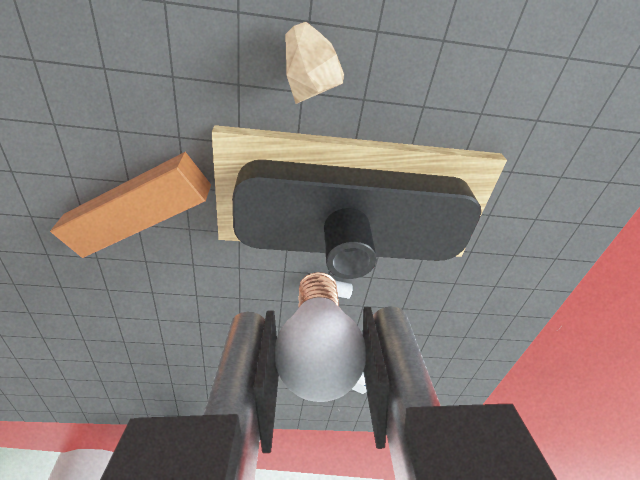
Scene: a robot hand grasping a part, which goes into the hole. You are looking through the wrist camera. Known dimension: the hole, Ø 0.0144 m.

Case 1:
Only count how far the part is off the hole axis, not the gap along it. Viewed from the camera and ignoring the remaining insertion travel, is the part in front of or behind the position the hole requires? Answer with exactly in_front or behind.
in_front
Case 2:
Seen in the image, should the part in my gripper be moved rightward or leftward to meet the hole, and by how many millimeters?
Rightward, 13 mm
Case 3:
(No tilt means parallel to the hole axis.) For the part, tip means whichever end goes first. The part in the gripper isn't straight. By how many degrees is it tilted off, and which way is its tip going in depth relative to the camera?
7°, tip away from the camera
